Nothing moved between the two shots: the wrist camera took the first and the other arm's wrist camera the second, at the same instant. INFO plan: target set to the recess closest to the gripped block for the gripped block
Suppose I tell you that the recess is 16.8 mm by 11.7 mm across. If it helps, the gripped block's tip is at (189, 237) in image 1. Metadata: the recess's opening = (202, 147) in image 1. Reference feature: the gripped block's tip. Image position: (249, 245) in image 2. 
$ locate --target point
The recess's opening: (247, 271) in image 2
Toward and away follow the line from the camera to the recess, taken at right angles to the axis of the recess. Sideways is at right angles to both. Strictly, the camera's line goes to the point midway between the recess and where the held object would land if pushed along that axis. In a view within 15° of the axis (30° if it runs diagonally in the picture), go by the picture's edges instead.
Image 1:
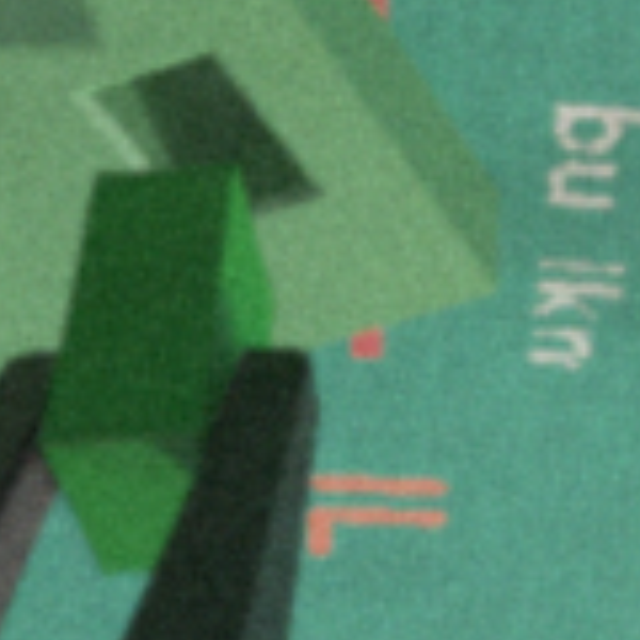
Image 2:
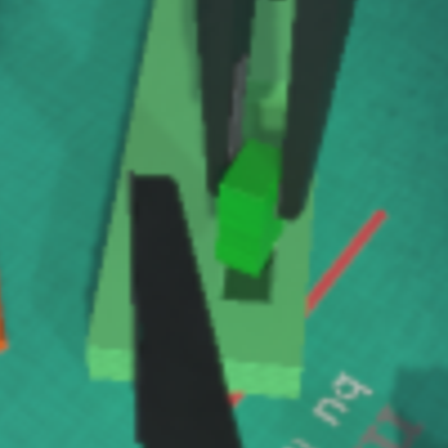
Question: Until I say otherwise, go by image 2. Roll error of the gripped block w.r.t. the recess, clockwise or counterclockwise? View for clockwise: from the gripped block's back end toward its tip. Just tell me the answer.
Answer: Clockwise
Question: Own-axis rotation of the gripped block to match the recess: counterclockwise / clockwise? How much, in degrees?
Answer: 19° counterclockwise
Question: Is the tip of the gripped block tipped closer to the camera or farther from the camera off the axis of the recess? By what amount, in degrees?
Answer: 0°
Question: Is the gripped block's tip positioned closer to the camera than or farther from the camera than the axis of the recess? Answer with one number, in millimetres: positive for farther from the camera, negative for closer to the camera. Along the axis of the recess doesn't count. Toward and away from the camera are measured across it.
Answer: -0.2
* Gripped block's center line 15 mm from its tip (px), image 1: (169, 371)
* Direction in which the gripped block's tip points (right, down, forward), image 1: [-0.11, -0.76, 0.64]
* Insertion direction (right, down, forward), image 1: [-0.09, -0.76, 0.64]
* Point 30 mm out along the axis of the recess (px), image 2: (251, 194)
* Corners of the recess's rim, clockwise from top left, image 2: (227, 243), (273, 247), (268, 300), (221, 296)
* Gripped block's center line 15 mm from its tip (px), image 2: (253, 206)
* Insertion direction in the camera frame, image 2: [0.03, 0.64, 0.77]
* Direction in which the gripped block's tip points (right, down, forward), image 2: [0.01, 0.64, 0.77]
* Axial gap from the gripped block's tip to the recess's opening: 10.9 mm
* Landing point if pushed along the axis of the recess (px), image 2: (248, 272)
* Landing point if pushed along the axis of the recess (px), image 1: (205, 147)
